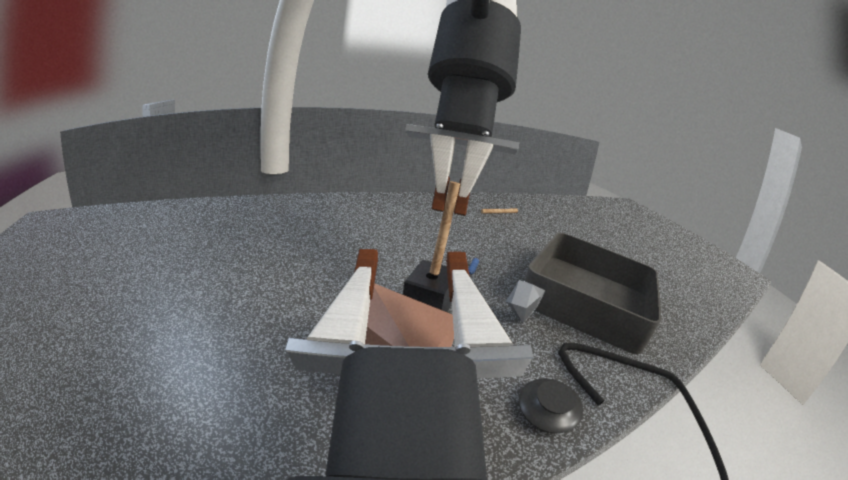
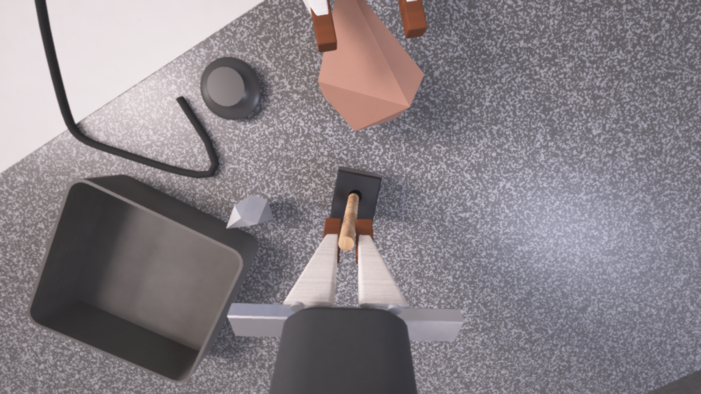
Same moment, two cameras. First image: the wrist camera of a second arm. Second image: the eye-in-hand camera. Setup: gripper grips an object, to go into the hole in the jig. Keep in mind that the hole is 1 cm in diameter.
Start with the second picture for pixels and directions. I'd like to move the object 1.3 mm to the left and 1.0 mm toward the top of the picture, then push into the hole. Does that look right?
No. That move goes the wrong way. Swing the object's back end 3.3 degrees to the right and 7.3 degrees toward the top of the picture, pivoting on its tip. Shift the object 1.3 mm to the right and 1.0 mm toward the top of the picture. Then slide it straight in.
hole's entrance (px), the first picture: (432, 276)
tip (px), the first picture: (434, 272)
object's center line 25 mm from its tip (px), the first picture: (441, 243)
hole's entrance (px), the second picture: (355, 196)
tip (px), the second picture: (353, 198)
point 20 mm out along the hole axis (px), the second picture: (355, 201)
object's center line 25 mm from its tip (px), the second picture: (351, 210)
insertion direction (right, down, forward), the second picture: [0.00, -0.19, 0.98]
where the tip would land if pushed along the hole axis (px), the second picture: (353, 197)
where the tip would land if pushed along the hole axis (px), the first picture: (433, 275)
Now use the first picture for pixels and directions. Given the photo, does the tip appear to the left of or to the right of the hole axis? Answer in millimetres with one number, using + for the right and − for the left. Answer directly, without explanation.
1.4
